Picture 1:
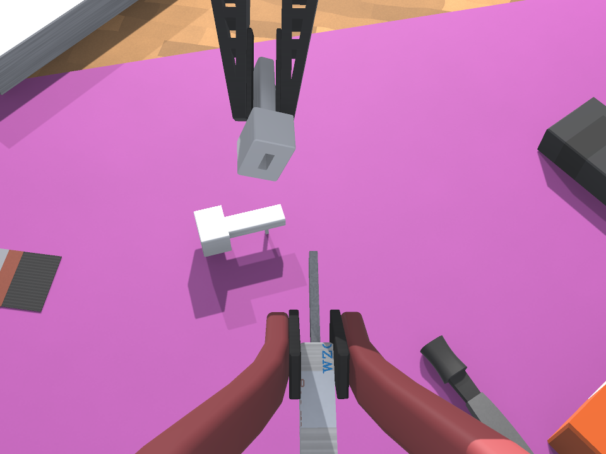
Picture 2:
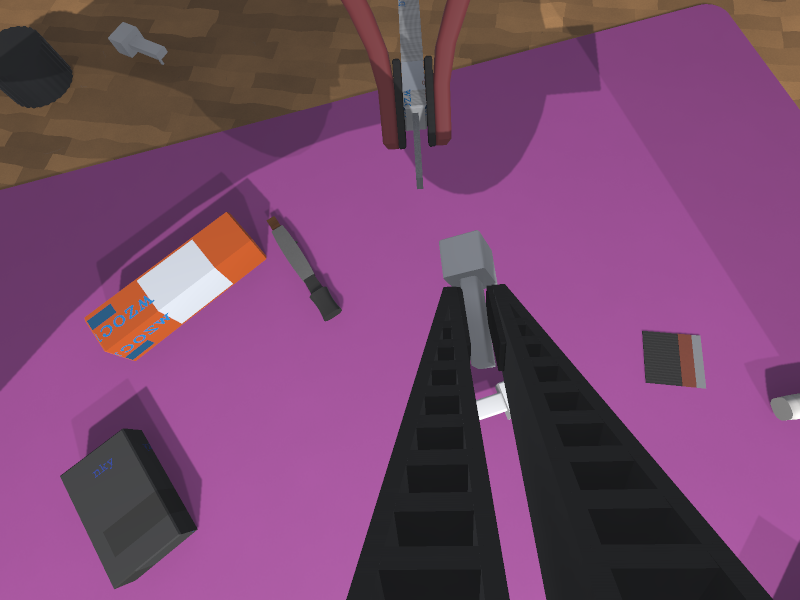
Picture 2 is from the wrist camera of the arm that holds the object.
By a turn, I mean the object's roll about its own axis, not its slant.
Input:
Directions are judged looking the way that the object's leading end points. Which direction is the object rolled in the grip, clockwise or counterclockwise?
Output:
Counterclockwise
